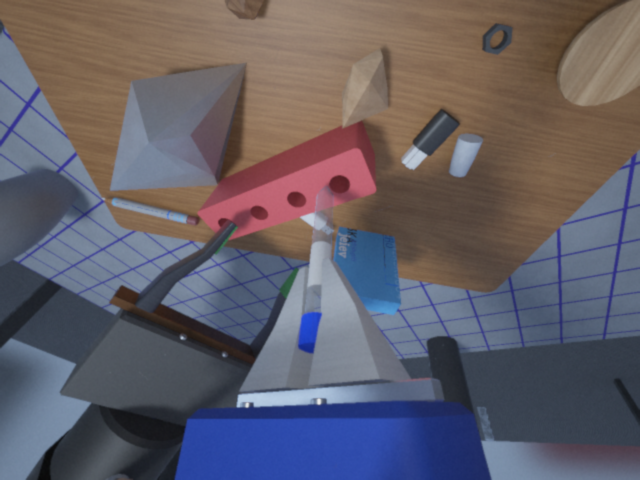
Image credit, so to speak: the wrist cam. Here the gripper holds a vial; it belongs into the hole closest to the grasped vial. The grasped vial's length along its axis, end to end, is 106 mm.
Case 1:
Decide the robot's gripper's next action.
Swing the vial's back end 5° to the left and 5° nearer to the camera, pivoting on its tip. Shift the vial 8.9 mm to the right and 2.3 mm nearer to the camera. Then push it straight in.
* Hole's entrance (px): [339, 184]
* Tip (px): [325, 187]
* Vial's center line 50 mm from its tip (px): [321, 244]
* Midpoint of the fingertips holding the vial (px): [317, 264]
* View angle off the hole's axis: 32°
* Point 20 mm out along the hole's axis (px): [337, 201]
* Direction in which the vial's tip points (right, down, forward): [0.06, -0.76, 0.65]
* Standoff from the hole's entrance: 2.7 mm
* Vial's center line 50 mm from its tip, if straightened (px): [315, 238]
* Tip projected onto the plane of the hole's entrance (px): [326, 185]
